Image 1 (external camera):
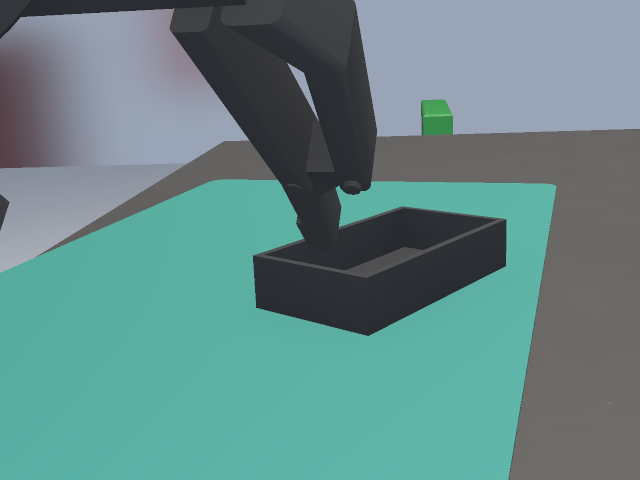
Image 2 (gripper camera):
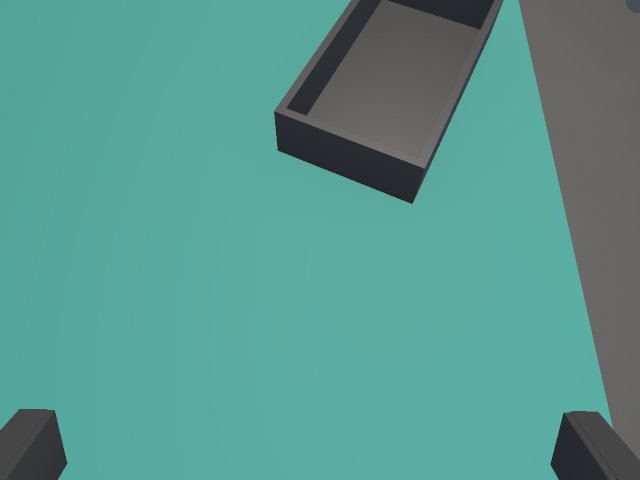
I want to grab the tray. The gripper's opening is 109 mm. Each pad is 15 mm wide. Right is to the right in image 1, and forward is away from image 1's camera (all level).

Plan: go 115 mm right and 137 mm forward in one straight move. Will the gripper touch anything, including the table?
No
